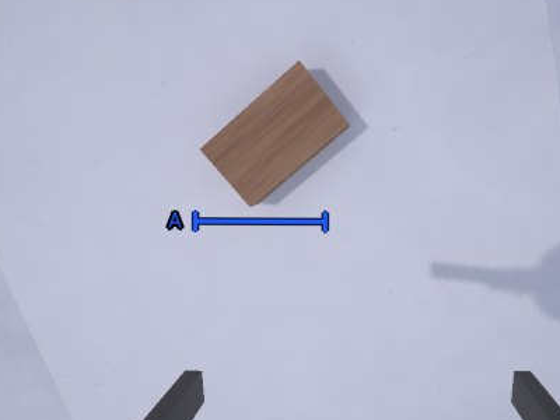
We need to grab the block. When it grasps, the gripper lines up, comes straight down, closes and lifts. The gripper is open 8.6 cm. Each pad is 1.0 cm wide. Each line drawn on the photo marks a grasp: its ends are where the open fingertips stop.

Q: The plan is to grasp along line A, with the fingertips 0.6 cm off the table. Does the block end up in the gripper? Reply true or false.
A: false
